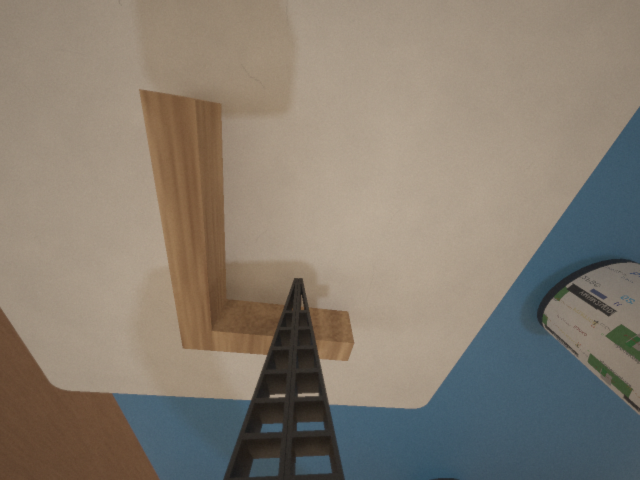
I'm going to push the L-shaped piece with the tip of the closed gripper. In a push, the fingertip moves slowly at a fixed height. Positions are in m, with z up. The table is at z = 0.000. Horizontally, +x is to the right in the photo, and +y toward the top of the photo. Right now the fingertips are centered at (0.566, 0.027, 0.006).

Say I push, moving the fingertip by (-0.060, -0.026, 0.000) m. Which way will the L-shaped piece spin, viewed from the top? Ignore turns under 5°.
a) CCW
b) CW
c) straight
b
